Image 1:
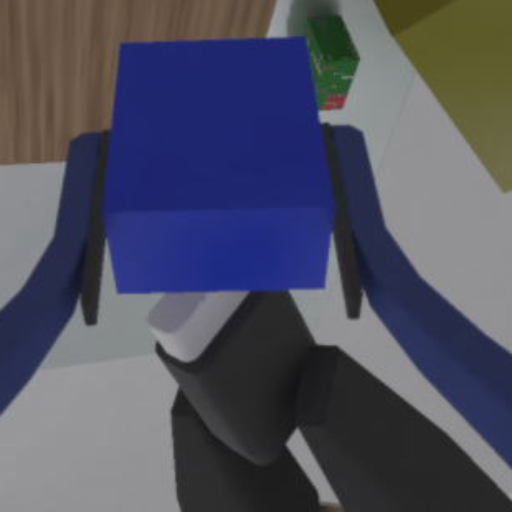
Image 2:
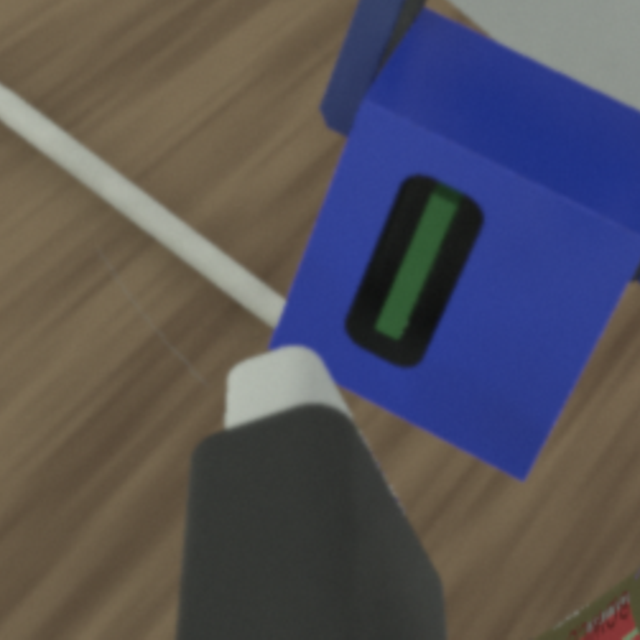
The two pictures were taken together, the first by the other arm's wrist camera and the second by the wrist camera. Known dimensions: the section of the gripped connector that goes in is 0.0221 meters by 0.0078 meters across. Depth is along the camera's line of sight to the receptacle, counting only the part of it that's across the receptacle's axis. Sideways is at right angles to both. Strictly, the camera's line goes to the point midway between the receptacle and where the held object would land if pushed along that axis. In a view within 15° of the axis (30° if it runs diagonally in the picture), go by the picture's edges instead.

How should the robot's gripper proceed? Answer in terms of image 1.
Swing the gripped connector's tail end 20° to the left and 9° further from the camera, pivoting on its tip. Turn it 40° clockwise, as seen from its tail end. Move the gripped connector 0.20 cm nearer to the camera. Then guide it straight in.

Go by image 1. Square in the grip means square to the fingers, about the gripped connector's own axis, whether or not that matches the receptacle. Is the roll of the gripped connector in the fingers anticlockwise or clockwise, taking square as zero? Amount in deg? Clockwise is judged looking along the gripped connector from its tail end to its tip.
23° anticlockwise

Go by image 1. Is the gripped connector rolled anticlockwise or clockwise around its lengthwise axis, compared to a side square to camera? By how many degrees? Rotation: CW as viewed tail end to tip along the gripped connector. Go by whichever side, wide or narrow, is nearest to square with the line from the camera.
26° clockwise
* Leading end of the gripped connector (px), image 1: (198, 278)
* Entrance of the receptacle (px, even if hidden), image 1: (192, 203)
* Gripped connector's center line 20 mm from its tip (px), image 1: (241, 349)
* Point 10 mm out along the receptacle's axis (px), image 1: (194, 245)
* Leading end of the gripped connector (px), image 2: (319, 449)
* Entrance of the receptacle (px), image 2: (411, 274)
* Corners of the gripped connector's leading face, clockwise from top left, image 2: (218, 368), (309, 336), (414, 527), (328, 555)
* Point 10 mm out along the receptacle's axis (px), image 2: (373, 344)
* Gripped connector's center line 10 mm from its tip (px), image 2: (319, 545)
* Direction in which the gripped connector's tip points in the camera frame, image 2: [-0.02, -0.44, 0.90]
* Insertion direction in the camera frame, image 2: [0.36, -0.42, 0.83]
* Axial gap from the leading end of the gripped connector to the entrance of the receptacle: 2.13 cm
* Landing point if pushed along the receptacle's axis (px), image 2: (406, 289)
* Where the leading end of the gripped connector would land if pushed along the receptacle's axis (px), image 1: (192, 192)

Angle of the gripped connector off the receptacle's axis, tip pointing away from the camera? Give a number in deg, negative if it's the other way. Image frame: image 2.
+9

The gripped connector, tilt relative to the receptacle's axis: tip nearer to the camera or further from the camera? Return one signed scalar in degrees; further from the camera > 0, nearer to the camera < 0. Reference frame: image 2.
+9
